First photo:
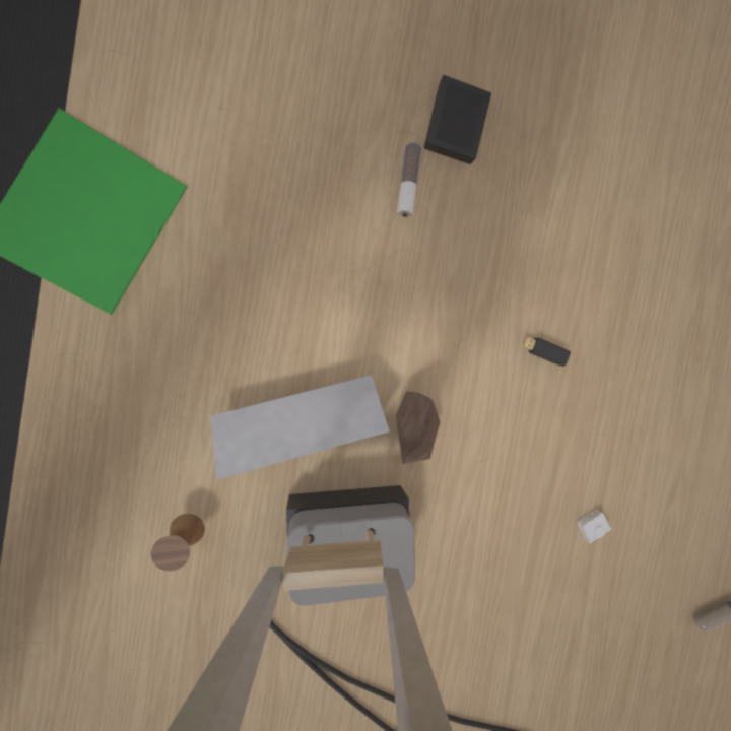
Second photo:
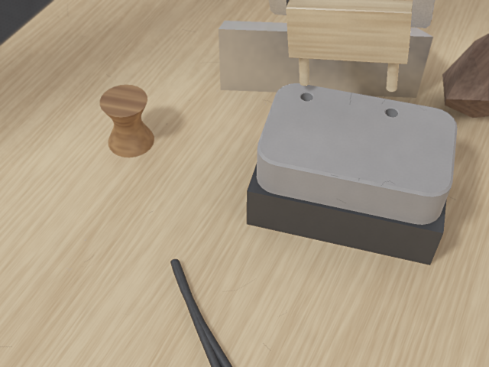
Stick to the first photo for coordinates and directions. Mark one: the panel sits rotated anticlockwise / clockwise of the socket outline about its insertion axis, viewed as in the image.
anticlockwise
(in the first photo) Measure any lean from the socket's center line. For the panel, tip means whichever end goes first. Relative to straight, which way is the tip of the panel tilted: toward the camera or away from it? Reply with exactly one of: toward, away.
away
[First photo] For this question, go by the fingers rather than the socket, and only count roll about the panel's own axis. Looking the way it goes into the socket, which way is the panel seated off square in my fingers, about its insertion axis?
Counterclockwise
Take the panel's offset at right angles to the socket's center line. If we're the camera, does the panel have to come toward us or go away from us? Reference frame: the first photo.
away from us
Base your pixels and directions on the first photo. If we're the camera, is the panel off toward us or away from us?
toward us
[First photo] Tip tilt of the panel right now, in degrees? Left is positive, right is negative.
-6°
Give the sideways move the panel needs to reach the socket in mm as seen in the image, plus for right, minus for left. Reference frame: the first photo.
+2 mm
